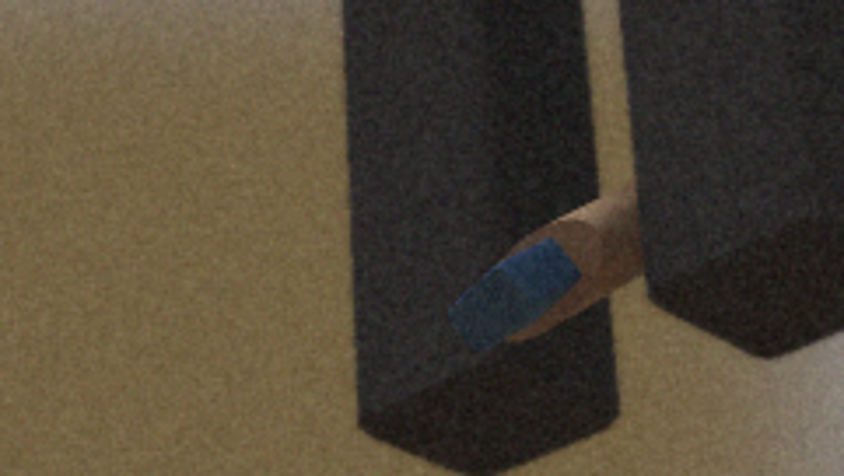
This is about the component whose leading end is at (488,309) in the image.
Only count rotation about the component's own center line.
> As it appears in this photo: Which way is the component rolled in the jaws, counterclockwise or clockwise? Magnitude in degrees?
15° counterclockwise
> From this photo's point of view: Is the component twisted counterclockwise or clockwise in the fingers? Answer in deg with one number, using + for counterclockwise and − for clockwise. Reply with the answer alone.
+15
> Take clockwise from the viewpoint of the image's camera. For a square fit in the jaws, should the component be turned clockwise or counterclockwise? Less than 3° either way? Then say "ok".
clockwise
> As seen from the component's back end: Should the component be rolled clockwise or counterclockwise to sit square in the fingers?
counterclockwise
